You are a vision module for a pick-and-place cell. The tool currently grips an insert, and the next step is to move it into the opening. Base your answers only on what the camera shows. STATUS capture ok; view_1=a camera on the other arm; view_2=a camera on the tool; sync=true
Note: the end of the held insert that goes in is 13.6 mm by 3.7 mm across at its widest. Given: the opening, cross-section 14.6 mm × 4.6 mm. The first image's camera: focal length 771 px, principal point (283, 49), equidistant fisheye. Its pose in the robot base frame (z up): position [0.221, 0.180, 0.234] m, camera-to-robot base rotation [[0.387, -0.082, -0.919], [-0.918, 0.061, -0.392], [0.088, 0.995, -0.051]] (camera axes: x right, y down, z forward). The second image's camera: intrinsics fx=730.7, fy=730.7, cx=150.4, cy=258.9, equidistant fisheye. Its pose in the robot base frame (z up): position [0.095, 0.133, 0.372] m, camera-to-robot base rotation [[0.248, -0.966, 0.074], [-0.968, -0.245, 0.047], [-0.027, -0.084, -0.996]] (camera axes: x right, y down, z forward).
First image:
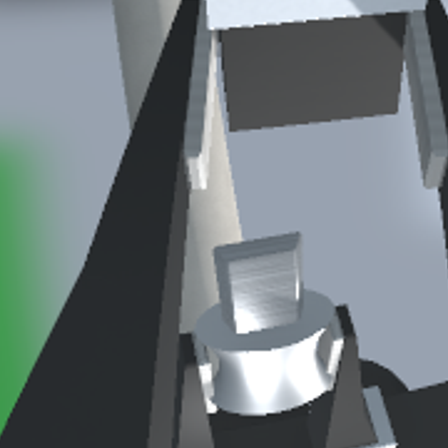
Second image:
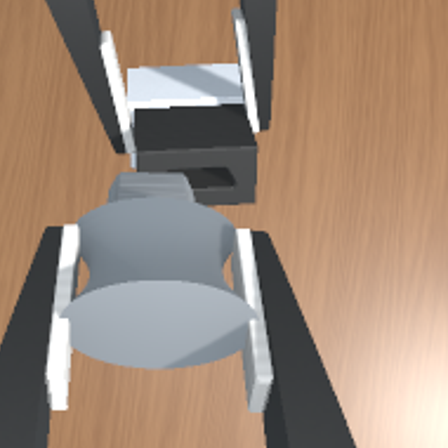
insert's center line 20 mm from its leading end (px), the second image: (154, 246)
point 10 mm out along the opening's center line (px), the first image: (306, 141)
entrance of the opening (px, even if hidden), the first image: (306, 92)
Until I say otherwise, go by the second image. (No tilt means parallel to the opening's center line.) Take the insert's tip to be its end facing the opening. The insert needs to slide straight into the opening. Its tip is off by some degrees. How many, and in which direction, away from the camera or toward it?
6 degrees, away from the camera.
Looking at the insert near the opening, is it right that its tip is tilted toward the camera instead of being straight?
No
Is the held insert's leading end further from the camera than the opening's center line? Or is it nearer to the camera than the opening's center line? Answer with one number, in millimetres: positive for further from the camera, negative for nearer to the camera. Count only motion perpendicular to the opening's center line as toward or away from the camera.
-12.3
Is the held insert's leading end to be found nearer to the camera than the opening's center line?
yes
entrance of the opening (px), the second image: (197, 179)
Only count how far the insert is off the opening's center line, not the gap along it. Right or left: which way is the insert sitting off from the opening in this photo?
left
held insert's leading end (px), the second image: (151, 182)
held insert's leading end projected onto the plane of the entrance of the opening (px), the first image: (254, 160)
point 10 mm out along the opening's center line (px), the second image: (201, 208)
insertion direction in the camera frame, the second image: [-0.03, -0.61, 0.79]
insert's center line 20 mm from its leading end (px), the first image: (265, 326)
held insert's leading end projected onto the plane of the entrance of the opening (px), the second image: (148, 127)
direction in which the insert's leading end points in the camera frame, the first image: [-0.03, -0.83, -0.55]
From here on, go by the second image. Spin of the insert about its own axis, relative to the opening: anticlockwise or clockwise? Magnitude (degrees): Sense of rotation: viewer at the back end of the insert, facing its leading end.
5° clockwise
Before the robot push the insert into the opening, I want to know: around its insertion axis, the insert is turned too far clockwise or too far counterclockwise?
Too far clockwise
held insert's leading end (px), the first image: (259, 247)
